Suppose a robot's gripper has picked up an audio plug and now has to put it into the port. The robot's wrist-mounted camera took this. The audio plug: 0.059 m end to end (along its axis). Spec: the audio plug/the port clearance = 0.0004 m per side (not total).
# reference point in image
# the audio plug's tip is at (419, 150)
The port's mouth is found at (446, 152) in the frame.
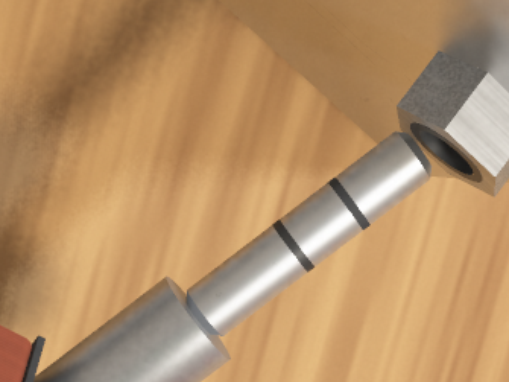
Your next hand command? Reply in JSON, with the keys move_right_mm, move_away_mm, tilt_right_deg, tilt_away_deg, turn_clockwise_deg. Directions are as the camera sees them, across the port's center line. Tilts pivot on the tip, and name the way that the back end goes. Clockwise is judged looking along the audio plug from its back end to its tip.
{"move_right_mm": 2.4, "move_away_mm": -3.3, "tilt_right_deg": 16, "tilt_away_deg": -8, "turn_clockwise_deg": 0}
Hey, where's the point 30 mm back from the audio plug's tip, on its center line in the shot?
(198, 318)
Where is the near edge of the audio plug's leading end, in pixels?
(420, 148)
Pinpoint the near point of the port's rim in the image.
(451, 146)
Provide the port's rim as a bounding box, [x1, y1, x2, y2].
[419, 130, 473, 174]
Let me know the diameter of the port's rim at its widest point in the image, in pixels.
68 px
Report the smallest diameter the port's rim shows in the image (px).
16 px
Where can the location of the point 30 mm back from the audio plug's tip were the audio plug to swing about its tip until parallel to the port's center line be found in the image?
(251, 372)
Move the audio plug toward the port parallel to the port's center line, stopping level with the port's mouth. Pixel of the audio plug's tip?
(424, 144)
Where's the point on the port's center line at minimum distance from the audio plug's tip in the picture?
(441, 158)
